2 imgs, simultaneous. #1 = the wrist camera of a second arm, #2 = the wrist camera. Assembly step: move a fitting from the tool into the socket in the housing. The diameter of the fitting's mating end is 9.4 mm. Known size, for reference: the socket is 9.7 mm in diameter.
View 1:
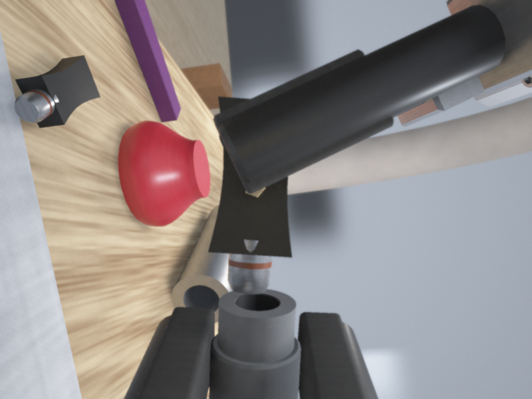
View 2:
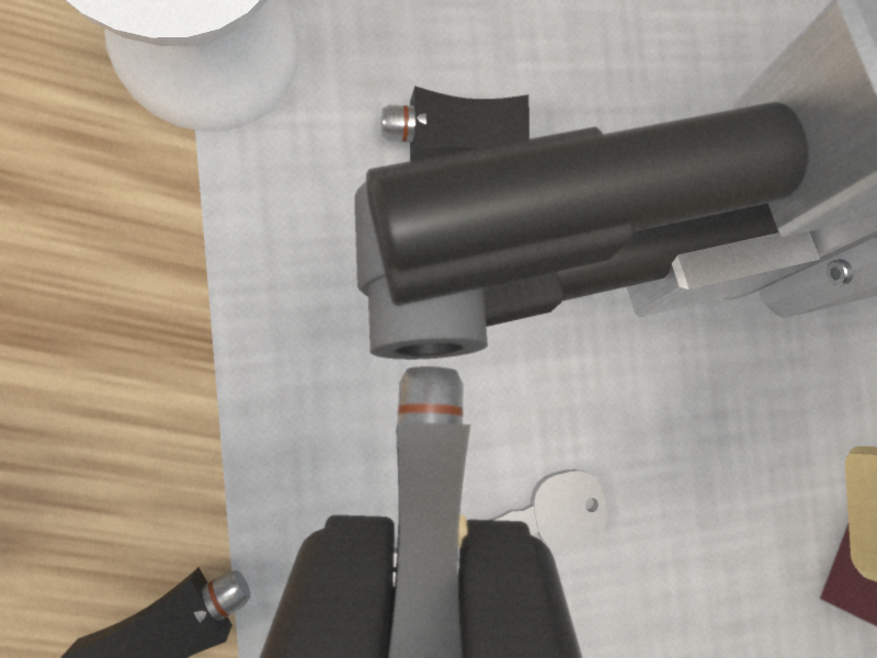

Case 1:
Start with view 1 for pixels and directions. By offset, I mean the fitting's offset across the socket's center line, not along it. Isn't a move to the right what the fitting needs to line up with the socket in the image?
Yes
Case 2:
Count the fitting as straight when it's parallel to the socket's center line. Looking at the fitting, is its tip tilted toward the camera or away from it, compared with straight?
toward
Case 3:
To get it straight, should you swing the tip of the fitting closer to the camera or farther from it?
farther
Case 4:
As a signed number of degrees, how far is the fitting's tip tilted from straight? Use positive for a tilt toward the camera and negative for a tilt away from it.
+5.5°
